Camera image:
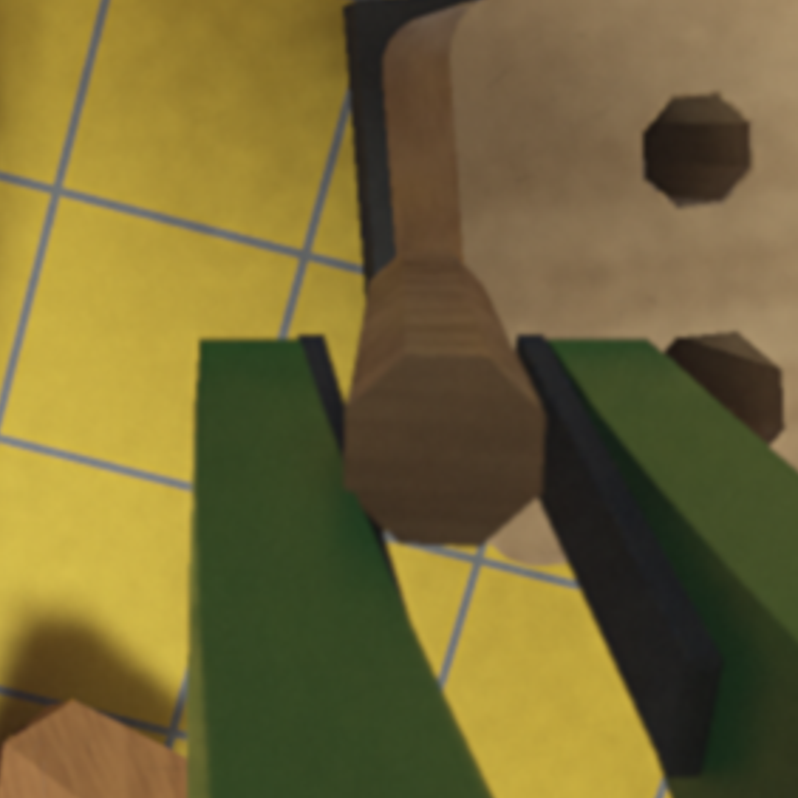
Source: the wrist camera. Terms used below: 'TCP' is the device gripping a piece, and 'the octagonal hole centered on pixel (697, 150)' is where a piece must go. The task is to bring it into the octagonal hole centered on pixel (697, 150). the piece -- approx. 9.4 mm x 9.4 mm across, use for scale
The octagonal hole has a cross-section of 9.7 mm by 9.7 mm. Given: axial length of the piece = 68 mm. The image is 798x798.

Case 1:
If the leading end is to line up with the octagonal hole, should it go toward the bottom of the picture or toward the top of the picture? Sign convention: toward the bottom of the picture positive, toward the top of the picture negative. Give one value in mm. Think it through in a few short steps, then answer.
Leading end at (425, 306), octagonal hole at (697, 150)
Gap along the axis ≈ 13.9 mm
Pushed straight in, it lands at (395, 292)
Its miss has a component of 141.9 px toward the bottom of the picture
Scale that way ≈ 11.07 px/mm
Offset = 141.9 / 11.07 = 12.8 mm
=> -12.8

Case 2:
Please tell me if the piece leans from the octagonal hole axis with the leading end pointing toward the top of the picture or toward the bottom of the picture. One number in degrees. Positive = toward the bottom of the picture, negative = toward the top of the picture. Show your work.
Leading end at (425, 306)
50 mm back along its center line: (436, 396)
If it were straight, that would be at (594, 387)
The difference has a component of 11.0 px toward the bottom of the picture
At about 17.31 px/mm, that's 11.0 / 17.31 = 0.6 mm
Its rear end leans asin(0.6 / 50) = 1° that way, so its leading end points toward the top of the picture
=> -1

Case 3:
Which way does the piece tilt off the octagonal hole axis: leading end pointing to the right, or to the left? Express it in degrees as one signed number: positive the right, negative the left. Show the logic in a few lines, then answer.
Leading end at (425, 306)
50 mm back along its center line: (436, 396)
If it were straight, that would be at (594, 387)
The difference has a component of 155.0 px to the left
At about 17.46 px/mm, that's 155.0 / 17.46 = 8.9 mm
Its rear end leans asin(8.9 / 50) = 10° that way, so its leading end points to the right
=> 10

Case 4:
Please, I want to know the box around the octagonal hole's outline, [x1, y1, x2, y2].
[643, 94, 752, 205]

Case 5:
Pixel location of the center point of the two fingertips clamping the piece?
(415, 380)

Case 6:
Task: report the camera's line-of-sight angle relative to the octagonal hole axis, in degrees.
19

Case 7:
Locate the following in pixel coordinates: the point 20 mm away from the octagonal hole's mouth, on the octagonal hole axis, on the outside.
(783, 152)
